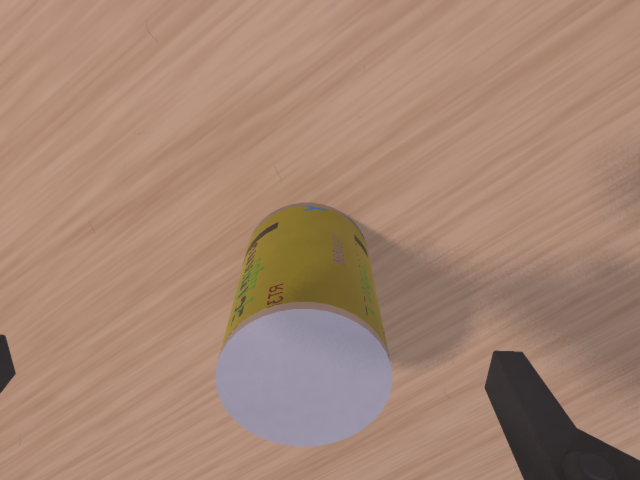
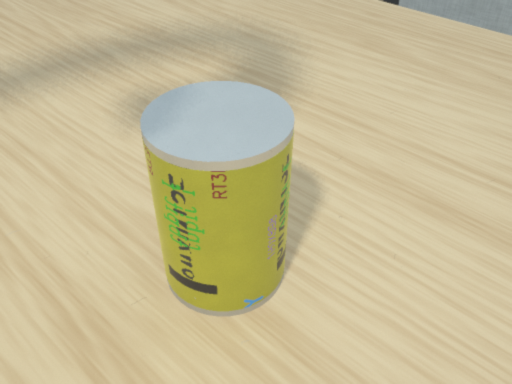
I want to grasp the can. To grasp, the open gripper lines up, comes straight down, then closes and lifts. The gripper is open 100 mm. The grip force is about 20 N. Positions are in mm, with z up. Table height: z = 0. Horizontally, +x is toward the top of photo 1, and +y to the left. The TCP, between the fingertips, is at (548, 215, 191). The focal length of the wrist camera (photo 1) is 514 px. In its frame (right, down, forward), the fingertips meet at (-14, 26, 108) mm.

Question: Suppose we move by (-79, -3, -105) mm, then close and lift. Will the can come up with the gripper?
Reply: Yes
